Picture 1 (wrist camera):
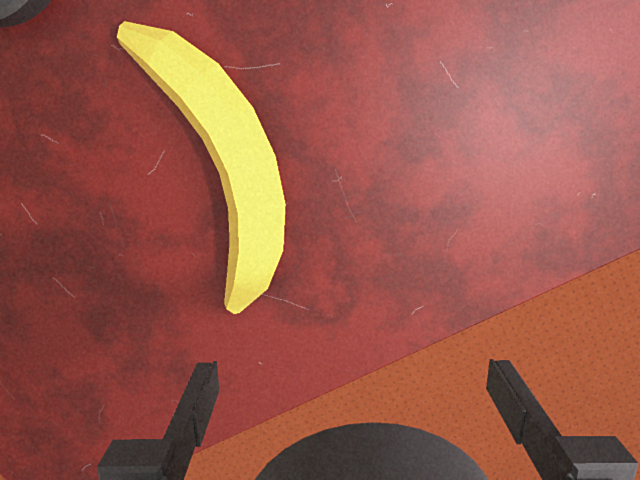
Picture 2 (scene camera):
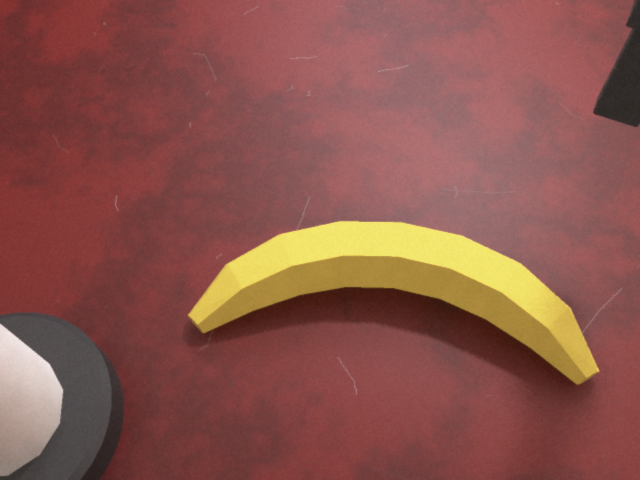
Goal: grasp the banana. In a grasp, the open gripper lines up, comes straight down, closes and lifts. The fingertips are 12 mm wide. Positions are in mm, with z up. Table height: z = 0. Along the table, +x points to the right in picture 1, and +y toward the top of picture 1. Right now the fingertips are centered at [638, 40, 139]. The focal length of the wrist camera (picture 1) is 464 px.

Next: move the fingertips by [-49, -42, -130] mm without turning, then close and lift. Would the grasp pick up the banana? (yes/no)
no

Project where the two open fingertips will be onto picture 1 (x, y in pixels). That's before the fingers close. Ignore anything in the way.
[188, 313] and [334, 312]

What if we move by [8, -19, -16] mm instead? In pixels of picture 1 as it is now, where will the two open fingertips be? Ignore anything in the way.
[251, 392] and [489, 390]

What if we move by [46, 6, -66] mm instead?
[341, 283] and [538, 282]

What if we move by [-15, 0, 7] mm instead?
[169, 387] and [448, 385]

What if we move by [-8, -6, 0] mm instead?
[197, 390] and [463, 388]
